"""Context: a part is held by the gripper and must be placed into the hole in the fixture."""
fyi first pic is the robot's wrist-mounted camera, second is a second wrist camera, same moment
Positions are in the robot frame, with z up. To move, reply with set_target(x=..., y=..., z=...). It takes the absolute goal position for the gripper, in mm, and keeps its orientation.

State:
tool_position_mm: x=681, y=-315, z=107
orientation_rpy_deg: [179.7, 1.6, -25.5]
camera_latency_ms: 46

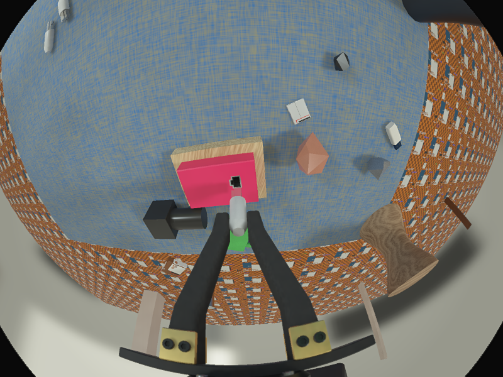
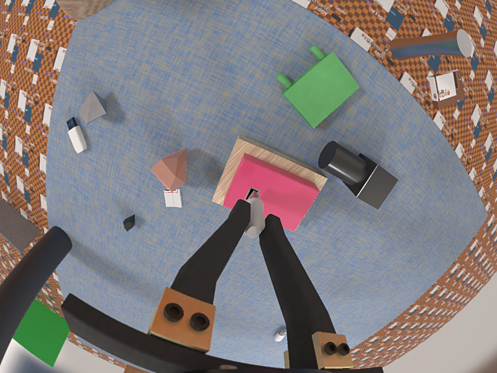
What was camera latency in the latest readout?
46 ms
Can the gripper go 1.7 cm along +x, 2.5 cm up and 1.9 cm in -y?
set_target(x=698, y=-334, z=132)
